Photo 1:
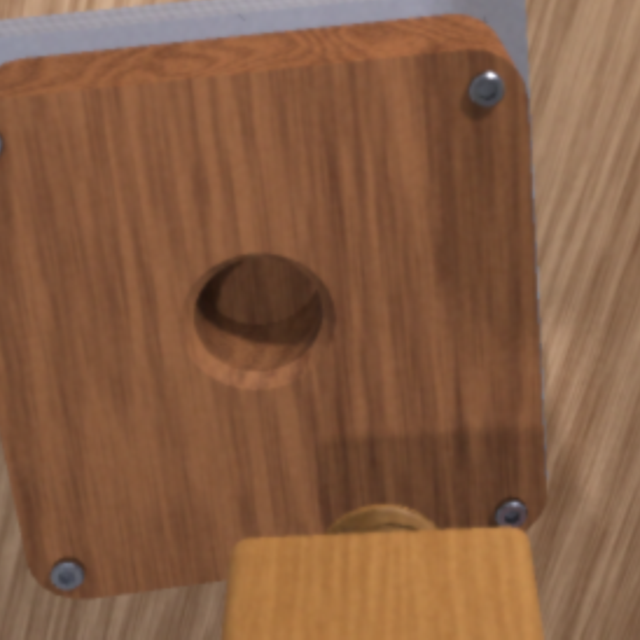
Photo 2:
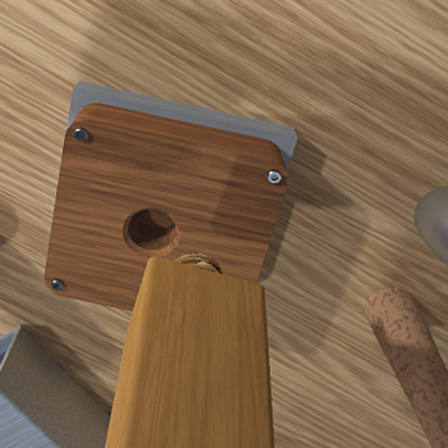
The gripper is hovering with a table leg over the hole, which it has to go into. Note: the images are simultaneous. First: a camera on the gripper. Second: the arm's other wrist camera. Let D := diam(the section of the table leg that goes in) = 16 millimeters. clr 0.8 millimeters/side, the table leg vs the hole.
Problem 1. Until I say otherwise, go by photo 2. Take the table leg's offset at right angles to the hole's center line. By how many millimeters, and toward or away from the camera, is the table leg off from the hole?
11.5 mm toward the camera.

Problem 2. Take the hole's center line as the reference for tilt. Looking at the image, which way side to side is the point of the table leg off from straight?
Right

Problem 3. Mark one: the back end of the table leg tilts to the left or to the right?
left

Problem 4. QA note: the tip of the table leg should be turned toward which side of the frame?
Left

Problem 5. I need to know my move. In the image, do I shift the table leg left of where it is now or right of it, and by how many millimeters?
Left of it, 15.5 mm

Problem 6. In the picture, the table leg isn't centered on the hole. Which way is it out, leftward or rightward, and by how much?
Rightward, 15.5 mm

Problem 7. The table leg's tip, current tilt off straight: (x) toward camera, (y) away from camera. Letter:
x

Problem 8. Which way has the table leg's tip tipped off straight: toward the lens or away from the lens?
Toward the lens, by 4°.
